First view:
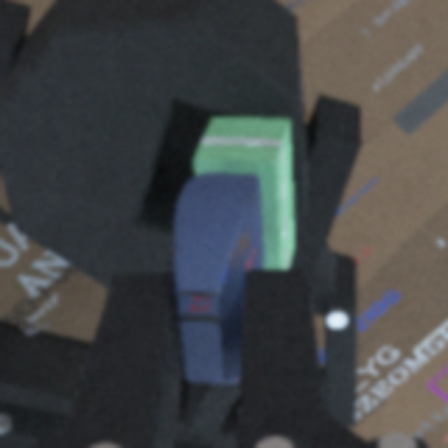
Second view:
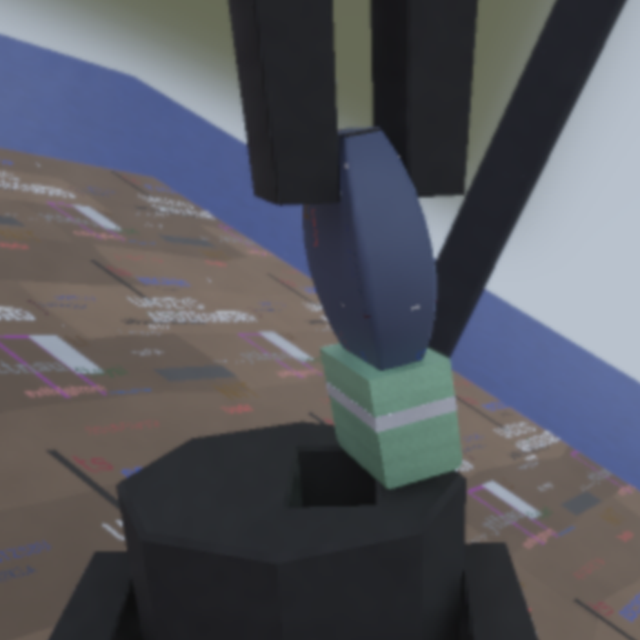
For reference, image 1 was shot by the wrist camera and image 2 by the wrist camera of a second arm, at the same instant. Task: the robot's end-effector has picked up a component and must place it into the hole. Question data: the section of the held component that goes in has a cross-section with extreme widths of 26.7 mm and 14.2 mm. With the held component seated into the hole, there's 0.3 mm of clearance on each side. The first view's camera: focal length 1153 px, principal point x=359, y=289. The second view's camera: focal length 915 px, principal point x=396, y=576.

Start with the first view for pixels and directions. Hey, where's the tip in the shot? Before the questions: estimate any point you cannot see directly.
x=256, y=179

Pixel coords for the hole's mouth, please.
x=193, y=174

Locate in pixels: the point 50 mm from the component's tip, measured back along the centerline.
x=206, y=324

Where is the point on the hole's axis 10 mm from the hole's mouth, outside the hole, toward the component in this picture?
x=190, y=201

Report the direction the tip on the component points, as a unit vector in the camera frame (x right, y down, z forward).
[0.08, -0.53, 0.85]

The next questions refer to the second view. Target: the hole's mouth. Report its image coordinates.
x=334, y=473

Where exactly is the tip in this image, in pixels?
x=397, y=456

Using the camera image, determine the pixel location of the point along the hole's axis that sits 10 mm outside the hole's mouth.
x=332, y=420

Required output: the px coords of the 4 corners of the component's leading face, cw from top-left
x=341, y=446, x=405, y=428, x=460, y=467, x=388, y=489

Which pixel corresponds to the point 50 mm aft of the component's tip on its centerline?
x=349, y=159

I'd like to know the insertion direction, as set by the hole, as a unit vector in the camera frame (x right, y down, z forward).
[0.01, 0.88, 0.48]

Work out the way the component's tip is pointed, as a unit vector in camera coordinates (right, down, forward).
[0.15, 0.87, 0.48]

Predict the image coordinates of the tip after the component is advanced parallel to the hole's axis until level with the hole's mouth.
x=397, y=465

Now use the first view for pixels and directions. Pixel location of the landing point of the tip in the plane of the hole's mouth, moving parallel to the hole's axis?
x=256, y=175

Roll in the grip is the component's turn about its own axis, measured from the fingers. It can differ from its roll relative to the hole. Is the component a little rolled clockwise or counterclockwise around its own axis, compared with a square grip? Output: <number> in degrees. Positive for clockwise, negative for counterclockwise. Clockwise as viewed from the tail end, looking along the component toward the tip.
0

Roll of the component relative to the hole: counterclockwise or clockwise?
counterclockwise

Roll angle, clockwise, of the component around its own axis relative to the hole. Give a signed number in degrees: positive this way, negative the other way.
-20

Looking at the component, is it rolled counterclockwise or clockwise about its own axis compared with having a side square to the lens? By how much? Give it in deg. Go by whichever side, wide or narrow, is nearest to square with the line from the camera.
counterclockwise, 19°

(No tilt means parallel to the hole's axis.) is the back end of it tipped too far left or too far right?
left

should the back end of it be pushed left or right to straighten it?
right

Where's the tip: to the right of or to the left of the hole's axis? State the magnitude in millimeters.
right, 11.9 mm

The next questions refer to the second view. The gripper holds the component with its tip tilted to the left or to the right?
The tip is tilted to the right.
